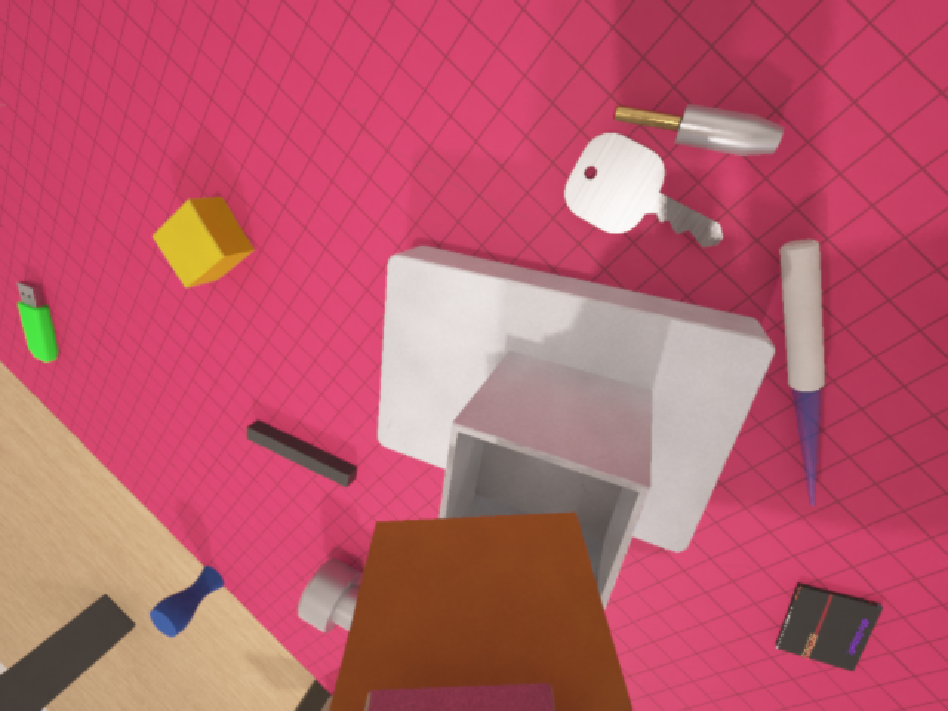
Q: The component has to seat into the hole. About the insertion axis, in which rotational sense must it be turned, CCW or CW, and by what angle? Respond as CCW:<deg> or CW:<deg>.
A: CW:11

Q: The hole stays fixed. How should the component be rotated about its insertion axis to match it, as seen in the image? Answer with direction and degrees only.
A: clockwise 11 degrees

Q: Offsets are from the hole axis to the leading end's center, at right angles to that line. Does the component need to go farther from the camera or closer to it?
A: Closer to the camera, by 4 mm.

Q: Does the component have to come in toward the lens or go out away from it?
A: in

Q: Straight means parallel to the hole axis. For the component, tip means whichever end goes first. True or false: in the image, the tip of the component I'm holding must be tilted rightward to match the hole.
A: True

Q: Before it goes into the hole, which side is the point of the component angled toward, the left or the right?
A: It's angled toward the left.

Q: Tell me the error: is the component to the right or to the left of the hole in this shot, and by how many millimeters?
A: To the left, 5 millimeters
